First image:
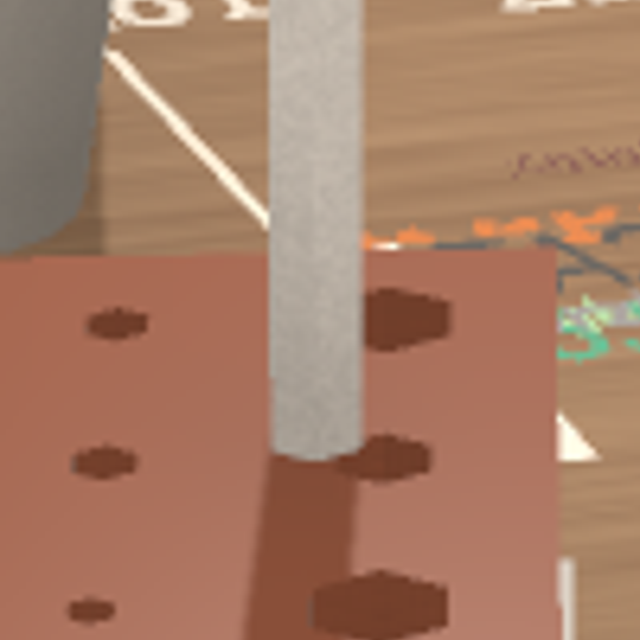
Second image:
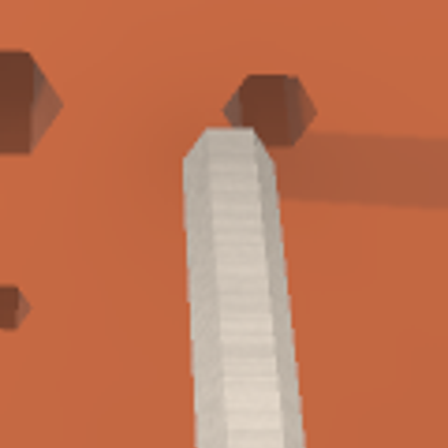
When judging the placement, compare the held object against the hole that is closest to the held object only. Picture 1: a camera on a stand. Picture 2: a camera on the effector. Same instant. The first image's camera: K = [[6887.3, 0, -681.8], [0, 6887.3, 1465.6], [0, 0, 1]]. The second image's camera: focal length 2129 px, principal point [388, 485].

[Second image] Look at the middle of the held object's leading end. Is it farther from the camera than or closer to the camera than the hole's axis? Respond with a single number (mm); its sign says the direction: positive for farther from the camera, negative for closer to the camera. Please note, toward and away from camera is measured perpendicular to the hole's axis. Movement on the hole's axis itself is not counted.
5.2

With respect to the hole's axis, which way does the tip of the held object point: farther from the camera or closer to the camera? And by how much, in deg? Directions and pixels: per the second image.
0.0 degrees
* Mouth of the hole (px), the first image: [383, 458]
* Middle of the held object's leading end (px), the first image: [316, 437]
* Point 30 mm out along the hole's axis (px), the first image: [384, 134]
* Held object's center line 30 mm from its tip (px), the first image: [315, 114]
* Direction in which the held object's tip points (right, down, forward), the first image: [0.09, 0.81, 0.58]
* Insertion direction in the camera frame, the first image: [0.09, 0.81, 0.58]
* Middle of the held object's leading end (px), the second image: [228, 162]
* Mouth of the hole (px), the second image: [270, 111]
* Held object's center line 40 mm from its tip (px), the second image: [249, 429]
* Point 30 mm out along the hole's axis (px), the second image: [291, 300]
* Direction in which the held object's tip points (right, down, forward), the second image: [-0.10, -0.66, 0.74]
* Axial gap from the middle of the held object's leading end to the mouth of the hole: 0.1 mm
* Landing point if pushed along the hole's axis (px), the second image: [228, 161]
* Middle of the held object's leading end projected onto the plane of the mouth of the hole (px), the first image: [316, 439]
